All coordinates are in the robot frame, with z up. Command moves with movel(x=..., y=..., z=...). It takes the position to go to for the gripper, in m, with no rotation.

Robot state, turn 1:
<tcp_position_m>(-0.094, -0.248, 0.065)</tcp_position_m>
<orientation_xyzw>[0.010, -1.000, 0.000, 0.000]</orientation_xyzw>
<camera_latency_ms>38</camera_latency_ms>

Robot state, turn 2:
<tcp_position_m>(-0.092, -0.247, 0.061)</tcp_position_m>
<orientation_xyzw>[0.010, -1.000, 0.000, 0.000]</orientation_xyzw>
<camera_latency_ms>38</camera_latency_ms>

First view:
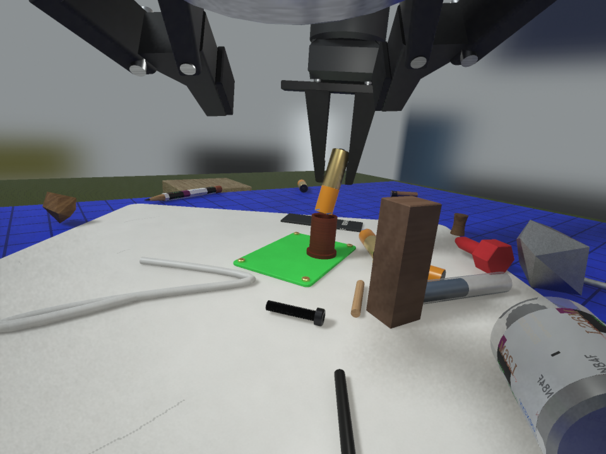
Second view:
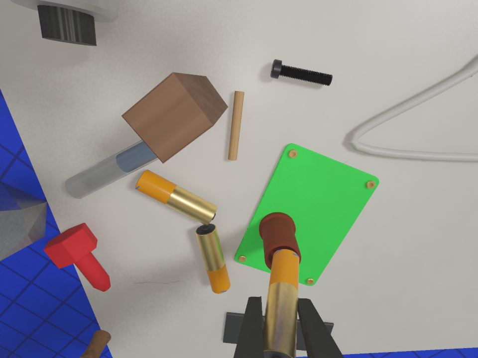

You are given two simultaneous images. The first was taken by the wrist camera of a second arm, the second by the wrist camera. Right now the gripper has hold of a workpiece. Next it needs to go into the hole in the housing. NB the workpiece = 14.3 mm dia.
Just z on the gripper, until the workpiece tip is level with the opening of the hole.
movel(x=-0.092, y=-0.247, z=0.058)
